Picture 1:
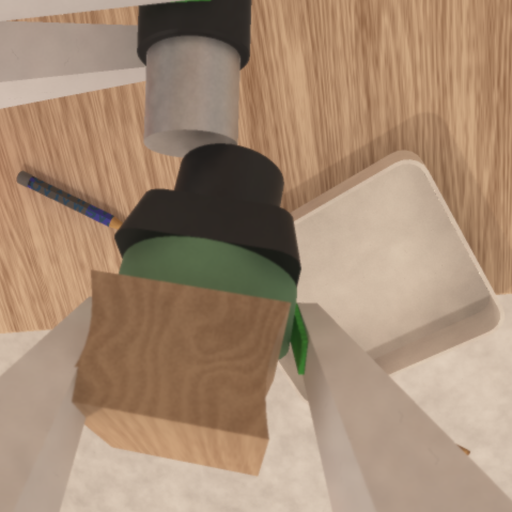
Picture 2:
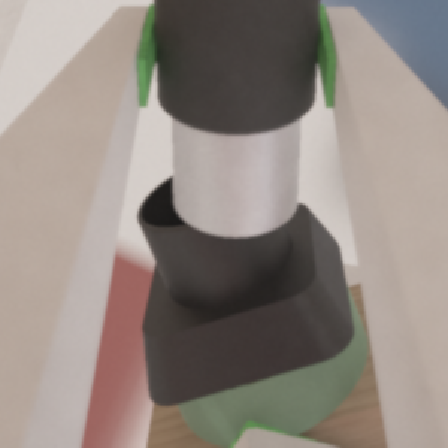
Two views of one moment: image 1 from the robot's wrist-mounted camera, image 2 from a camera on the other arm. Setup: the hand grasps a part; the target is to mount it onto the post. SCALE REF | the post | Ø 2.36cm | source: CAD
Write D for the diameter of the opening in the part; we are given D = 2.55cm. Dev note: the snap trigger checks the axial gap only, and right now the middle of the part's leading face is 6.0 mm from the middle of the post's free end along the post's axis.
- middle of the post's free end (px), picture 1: (190, 145)
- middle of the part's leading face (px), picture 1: (231, 176)
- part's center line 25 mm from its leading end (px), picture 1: (213, 260)
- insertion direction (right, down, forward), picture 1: [0.03, -1.00, 0.03]
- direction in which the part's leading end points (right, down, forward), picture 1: [0.20, -0.91, 0.36]
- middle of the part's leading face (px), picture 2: (199, 190)
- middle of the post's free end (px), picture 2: (235, 196)
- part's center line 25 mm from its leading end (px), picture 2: (241, 291)
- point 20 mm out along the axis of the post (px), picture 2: (235, 279)
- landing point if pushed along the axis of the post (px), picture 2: (199, 165)
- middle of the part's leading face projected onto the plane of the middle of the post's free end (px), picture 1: (232, 153)
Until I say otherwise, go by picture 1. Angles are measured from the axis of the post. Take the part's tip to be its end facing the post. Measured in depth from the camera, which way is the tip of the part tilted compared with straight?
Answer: Away from the camera
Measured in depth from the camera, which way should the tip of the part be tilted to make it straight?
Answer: Toward the camera
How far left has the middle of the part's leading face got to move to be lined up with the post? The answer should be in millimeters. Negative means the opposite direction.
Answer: 11
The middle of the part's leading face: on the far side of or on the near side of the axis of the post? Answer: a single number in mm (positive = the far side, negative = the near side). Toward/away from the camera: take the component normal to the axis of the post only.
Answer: 7
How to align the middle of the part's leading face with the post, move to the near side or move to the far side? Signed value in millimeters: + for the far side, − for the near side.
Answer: -7
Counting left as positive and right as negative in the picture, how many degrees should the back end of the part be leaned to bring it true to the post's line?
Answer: -10°
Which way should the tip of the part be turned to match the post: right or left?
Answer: Left
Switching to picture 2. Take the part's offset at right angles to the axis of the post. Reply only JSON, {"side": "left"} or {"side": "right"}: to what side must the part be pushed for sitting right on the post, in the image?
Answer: {"side": "right"}
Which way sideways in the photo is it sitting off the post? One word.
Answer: left
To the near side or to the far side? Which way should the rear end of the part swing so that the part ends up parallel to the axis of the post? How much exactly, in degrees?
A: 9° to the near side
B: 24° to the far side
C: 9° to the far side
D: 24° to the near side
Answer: C
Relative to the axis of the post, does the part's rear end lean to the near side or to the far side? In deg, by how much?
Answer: 9° to the near side
